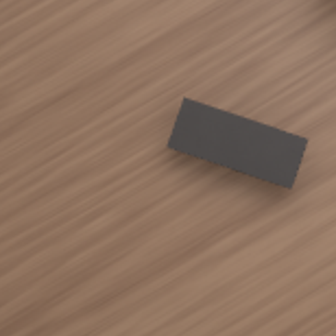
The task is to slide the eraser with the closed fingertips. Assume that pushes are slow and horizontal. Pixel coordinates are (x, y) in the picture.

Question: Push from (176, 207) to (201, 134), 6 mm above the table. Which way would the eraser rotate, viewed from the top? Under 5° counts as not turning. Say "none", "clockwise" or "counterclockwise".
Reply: clockwise

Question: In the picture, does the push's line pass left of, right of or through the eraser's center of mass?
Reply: Left of it

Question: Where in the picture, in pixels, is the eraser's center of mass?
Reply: (238, 143)

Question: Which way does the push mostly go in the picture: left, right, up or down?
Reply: up
